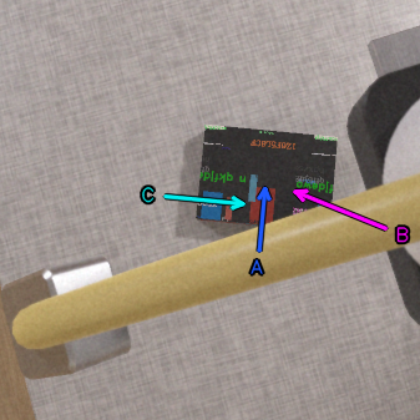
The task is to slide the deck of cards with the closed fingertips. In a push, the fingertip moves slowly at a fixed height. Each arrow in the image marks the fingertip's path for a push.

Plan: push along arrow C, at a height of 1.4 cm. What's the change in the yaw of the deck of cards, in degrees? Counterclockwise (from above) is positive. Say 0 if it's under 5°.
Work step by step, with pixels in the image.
The push goes from (165, 196) to (242, 203).
In the image, it goes mostly right.
The center of mass is at (266, 179).
The push's line passes below the center of mass.
Pushing right, below the center of mass, turns it counterclockwise.
Answer: 23
